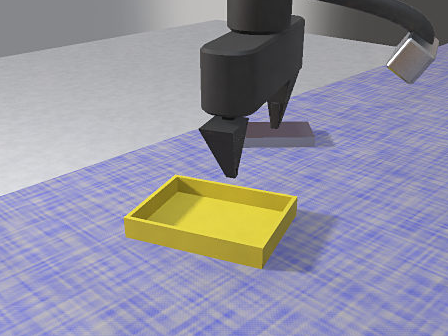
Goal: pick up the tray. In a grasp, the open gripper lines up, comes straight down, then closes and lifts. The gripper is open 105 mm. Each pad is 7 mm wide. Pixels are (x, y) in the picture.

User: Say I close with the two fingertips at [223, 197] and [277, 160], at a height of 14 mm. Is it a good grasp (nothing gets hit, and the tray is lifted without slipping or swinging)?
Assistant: Yes.
